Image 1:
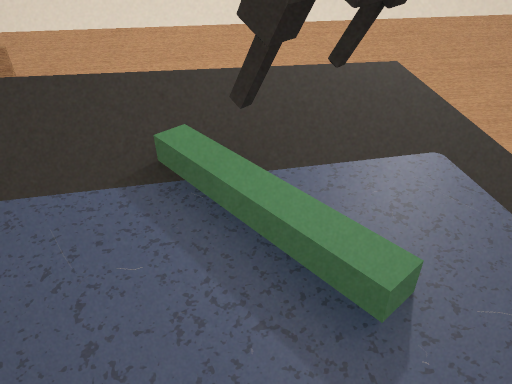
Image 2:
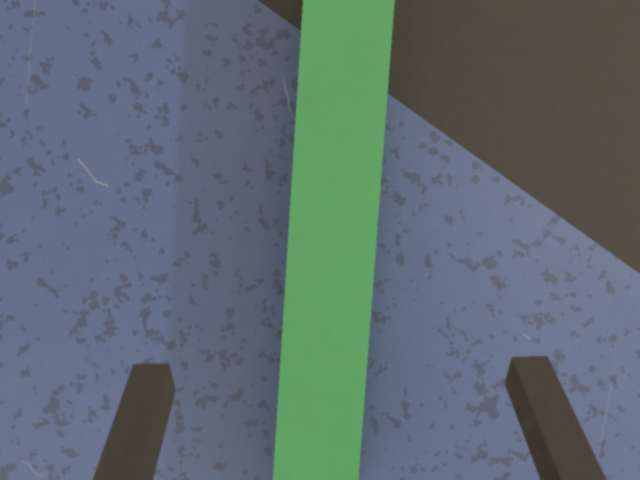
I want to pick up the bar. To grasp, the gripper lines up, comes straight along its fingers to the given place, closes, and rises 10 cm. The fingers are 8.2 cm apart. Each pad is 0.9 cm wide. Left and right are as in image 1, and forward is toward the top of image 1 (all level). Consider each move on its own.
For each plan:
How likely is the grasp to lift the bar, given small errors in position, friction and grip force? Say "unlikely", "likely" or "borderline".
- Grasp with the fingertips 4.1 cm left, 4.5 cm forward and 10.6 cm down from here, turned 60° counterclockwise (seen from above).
unlikely
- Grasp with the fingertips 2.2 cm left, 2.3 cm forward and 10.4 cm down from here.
likely
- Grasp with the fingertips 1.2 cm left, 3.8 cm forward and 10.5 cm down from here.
likely
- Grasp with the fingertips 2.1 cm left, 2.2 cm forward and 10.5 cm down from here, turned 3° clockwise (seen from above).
likely
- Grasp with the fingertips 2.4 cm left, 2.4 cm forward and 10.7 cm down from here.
likely
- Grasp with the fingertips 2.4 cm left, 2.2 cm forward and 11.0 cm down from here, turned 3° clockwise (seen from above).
likely
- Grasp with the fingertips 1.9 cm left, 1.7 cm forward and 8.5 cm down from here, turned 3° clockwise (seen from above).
unlikely
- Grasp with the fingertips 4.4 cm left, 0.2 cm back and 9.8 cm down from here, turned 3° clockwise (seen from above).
unlikely
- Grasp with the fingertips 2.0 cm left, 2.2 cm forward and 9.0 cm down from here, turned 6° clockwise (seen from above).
borderline
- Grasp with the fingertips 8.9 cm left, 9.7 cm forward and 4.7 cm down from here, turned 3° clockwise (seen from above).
unlikely
